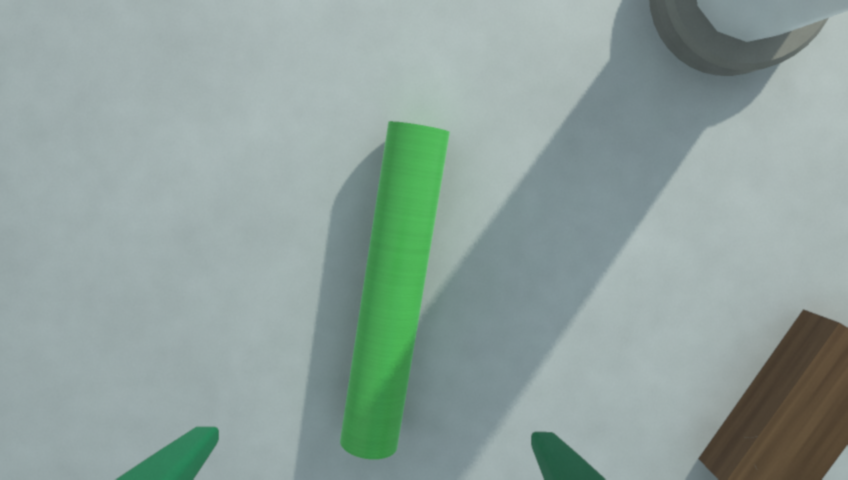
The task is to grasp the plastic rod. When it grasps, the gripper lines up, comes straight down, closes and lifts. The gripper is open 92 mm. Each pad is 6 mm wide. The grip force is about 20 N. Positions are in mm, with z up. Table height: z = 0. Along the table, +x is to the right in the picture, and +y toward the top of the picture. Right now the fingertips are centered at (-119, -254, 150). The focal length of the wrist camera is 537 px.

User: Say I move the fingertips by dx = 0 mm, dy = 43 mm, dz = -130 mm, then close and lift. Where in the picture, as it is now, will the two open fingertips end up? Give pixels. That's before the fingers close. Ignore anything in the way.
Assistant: (304, 234) and (480, 237)

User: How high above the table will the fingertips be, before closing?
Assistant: 20 mm

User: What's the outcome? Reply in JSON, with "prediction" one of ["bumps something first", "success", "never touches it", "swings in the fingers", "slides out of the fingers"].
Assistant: {"prediction": "success"}
